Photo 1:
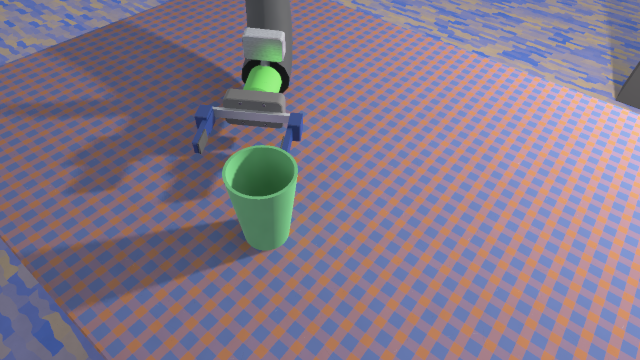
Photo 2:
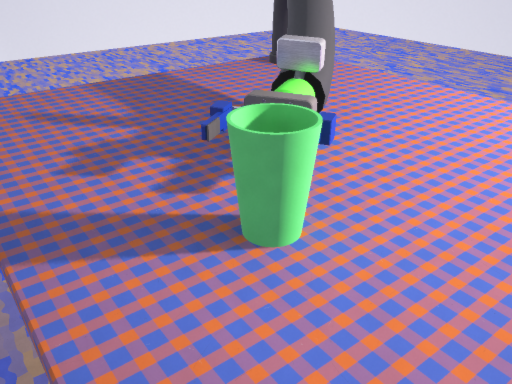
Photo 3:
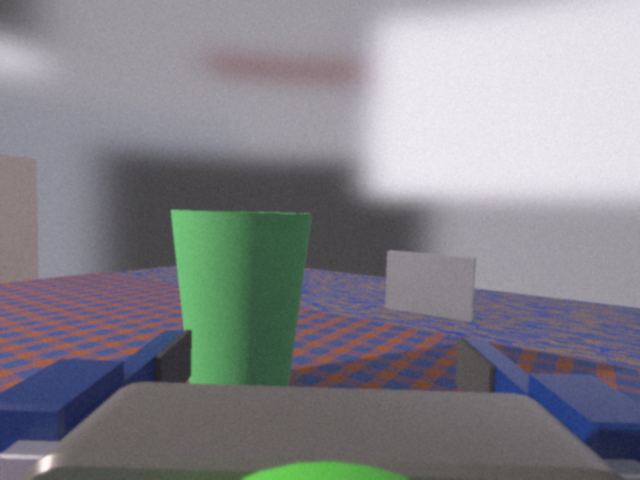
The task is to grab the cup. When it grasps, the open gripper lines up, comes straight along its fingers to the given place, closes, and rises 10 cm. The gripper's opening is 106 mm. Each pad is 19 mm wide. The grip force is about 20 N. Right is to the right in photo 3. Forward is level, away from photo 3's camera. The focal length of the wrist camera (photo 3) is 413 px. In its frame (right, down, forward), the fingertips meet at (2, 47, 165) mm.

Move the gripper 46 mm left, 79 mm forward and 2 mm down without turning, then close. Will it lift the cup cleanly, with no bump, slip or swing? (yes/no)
yes

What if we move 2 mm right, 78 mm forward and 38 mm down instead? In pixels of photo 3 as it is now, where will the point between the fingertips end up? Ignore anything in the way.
(324, 373)

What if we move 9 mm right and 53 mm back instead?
(358, 424)
